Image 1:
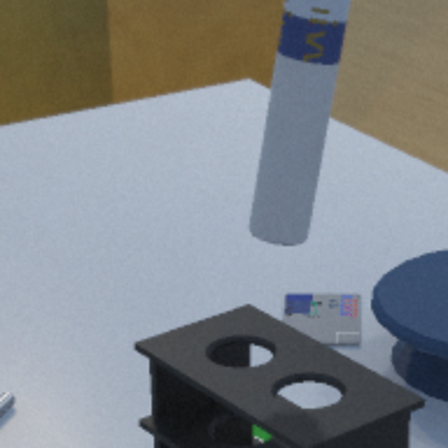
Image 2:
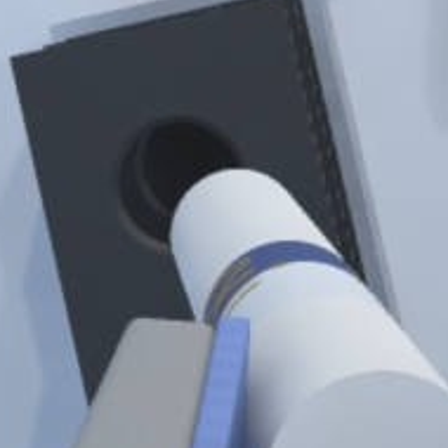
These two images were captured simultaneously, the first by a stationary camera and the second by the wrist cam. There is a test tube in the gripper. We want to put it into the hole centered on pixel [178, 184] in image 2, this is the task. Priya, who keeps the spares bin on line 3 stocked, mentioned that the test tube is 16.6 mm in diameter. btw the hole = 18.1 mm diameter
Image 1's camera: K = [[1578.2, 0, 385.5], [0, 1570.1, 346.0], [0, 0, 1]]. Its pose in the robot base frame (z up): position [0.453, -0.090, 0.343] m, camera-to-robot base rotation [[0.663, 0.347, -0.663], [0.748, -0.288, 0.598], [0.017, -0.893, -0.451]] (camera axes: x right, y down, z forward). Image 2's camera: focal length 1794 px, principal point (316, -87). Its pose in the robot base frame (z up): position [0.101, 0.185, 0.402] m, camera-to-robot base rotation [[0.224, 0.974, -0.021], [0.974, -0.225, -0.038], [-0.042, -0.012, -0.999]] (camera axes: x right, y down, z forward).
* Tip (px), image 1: (277, 235)
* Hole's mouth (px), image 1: (241, 351)
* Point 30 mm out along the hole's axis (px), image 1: (238, 254)
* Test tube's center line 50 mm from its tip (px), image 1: (307, 59)
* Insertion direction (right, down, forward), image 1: [-0.02, 0.89, 0.45]
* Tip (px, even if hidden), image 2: (236, 233)
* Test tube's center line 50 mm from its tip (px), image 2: (285, 322)
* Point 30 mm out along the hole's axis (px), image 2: (151, 217)
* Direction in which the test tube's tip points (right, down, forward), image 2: [-0.14, 0.00, 0.99]
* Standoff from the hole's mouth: 33.9 mm
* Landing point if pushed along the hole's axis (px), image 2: (256, 194)
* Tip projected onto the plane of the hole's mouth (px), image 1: (279, 345)

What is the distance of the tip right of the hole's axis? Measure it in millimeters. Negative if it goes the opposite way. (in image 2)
11.3

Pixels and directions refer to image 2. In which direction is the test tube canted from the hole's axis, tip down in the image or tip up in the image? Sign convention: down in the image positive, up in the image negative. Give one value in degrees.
-1

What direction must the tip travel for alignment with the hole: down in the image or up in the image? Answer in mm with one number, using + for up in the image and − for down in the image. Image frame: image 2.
1.4

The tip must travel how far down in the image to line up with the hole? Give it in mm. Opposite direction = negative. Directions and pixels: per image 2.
-1.4

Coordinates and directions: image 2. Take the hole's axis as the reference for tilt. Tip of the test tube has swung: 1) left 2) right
1

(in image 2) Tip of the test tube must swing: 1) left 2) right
2

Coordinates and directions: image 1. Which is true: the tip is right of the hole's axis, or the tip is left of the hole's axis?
Right

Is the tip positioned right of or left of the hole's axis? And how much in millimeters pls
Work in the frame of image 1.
Right, 10.9 mm

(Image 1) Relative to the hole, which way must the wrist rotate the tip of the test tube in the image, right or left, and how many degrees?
Right, 10 degrees
